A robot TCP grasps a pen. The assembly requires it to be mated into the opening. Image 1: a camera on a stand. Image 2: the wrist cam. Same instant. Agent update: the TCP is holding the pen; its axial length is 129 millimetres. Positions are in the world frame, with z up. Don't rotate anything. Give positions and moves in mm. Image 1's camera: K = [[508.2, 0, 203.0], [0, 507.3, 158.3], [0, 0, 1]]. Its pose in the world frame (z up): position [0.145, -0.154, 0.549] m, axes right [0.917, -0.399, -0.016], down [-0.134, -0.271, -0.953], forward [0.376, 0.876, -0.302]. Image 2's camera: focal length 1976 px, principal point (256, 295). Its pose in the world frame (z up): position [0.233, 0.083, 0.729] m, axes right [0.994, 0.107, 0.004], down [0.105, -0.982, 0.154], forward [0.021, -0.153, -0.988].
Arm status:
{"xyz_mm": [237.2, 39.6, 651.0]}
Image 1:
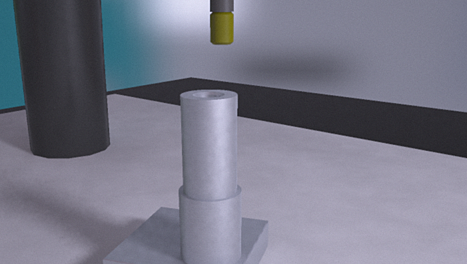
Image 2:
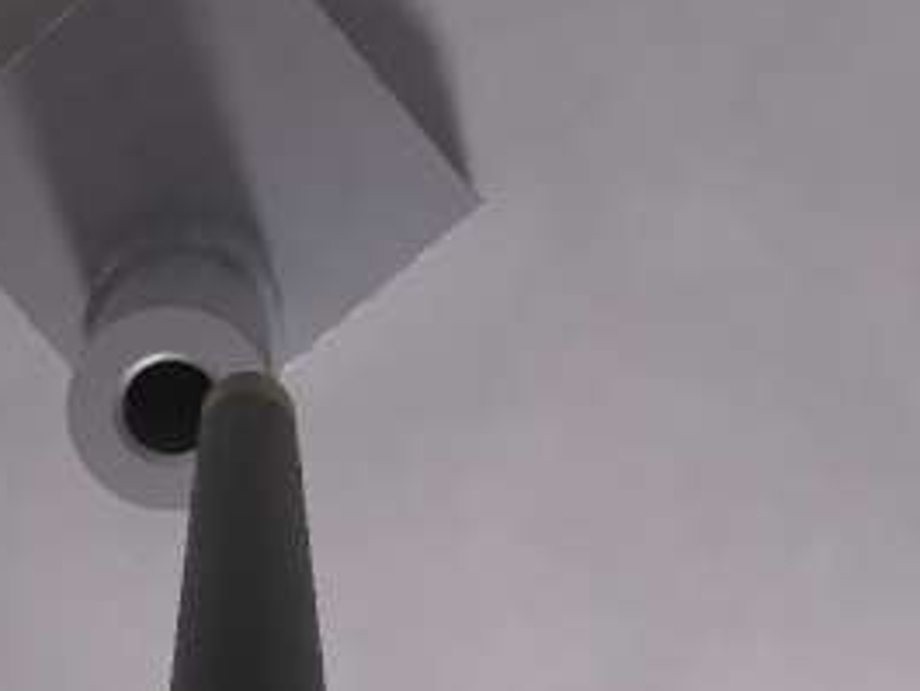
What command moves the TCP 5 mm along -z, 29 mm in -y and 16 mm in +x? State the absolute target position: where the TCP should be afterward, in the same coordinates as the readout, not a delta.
[253.2, 10.6, 646.0]
